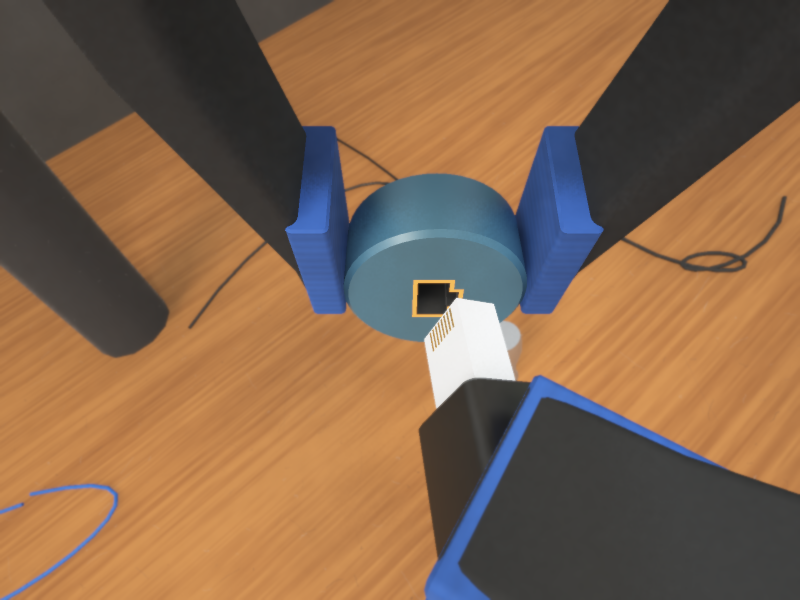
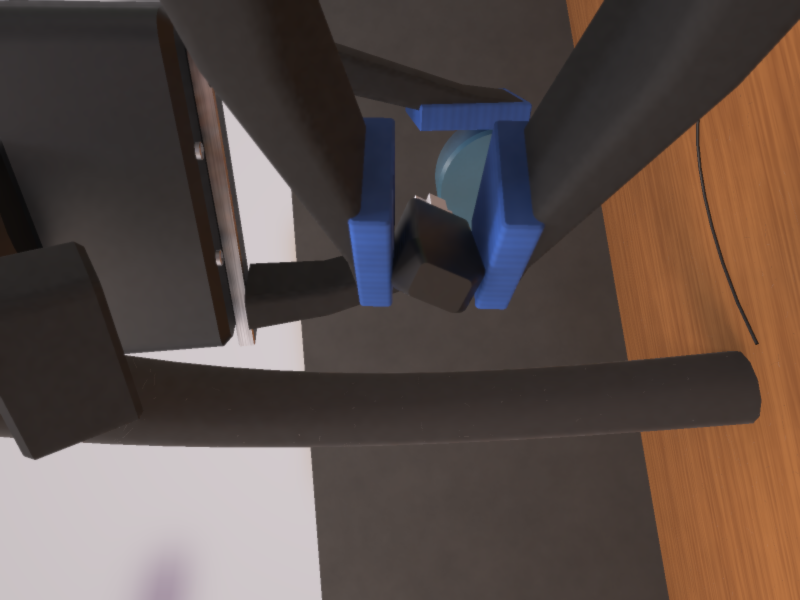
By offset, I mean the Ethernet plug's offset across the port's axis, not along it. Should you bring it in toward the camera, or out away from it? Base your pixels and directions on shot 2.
Out away from it

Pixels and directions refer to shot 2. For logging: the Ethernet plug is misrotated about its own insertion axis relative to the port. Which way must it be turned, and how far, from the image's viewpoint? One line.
counterclockwise 23 degrees

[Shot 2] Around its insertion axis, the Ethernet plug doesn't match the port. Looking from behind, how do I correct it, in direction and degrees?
Counter-clockwise by 23°

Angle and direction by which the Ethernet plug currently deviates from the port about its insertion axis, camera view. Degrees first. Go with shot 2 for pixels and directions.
23° clockwise

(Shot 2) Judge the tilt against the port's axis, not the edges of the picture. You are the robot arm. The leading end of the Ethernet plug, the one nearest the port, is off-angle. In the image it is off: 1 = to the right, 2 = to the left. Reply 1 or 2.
2

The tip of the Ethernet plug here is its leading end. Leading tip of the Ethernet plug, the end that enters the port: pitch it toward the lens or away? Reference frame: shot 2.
Toward the lens

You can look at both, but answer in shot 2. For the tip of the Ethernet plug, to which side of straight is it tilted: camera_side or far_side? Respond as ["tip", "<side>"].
["tip", "far_side"]

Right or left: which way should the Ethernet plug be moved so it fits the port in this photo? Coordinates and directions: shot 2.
right

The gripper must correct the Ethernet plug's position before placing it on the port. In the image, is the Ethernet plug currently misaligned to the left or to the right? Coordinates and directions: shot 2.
To the left
